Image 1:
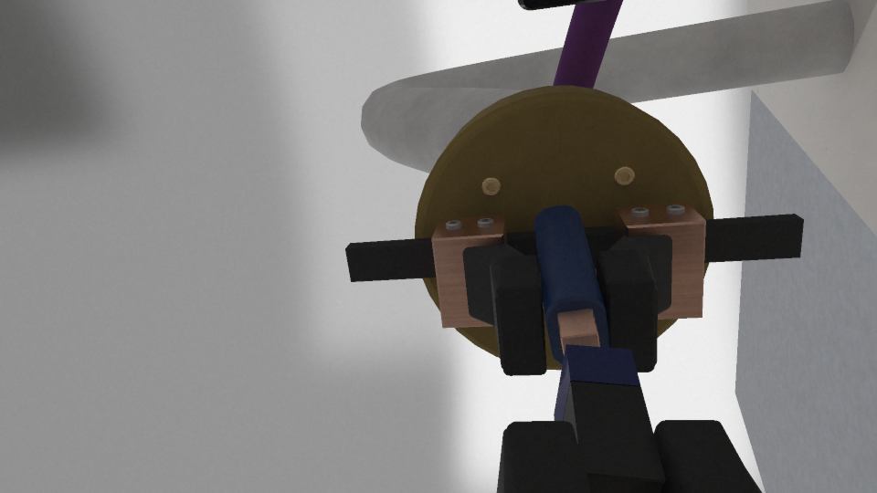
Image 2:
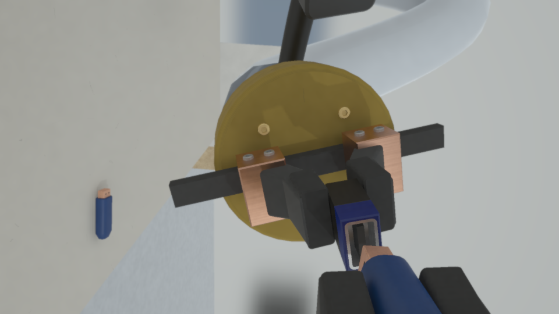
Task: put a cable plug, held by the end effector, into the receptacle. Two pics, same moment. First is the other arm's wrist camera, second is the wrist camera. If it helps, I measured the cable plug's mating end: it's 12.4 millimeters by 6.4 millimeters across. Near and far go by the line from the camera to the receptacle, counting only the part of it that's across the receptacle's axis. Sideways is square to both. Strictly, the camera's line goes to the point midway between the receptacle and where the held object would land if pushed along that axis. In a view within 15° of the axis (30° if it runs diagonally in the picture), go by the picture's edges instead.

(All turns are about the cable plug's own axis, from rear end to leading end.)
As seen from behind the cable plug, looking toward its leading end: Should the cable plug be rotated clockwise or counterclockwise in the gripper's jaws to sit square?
Counterclockwise

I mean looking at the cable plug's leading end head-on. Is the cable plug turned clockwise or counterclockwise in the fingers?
Counterclockwise
